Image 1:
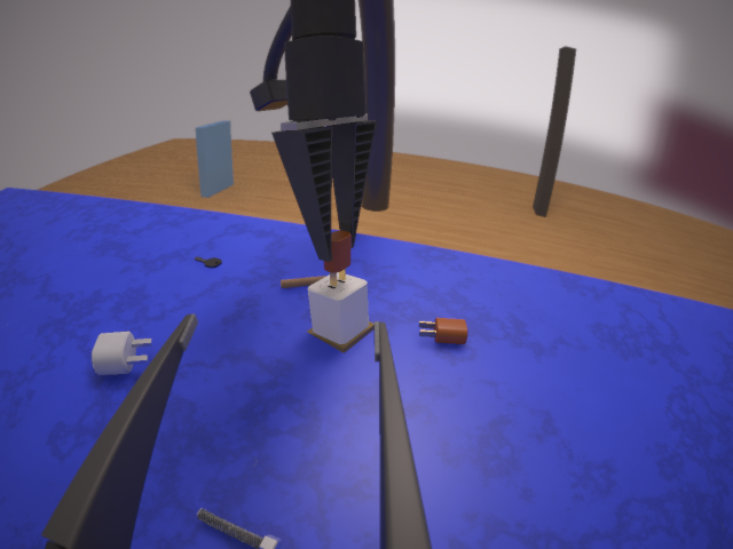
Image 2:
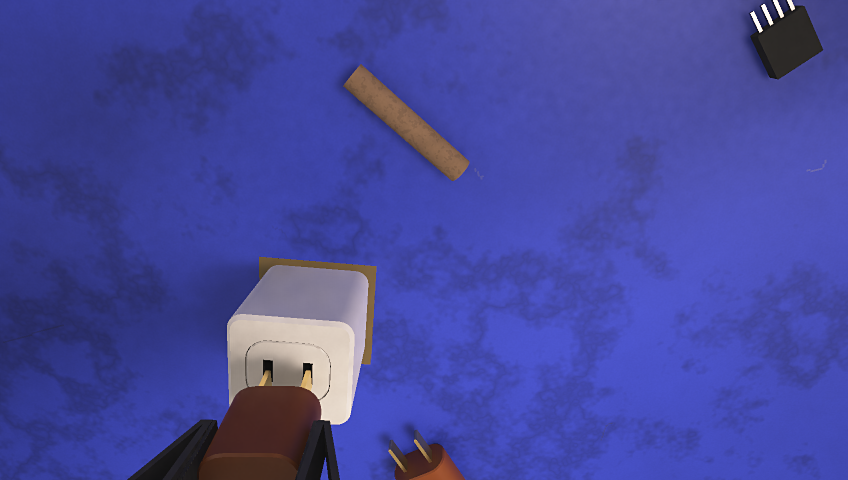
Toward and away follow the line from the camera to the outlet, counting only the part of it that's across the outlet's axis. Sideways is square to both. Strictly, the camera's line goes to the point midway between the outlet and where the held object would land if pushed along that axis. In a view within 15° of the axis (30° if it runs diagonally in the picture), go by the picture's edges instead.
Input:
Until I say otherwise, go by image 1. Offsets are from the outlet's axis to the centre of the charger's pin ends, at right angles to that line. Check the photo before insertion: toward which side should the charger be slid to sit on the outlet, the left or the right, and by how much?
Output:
The left, 1 mm

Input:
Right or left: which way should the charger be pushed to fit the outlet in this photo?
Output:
It should be pushed to the left.

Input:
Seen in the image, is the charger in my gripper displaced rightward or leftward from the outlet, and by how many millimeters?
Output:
Rightward, 1 mm

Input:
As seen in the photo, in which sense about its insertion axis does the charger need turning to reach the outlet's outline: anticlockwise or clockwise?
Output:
clockwise

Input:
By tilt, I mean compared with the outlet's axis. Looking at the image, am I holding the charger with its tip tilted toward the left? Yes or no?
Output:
Yes
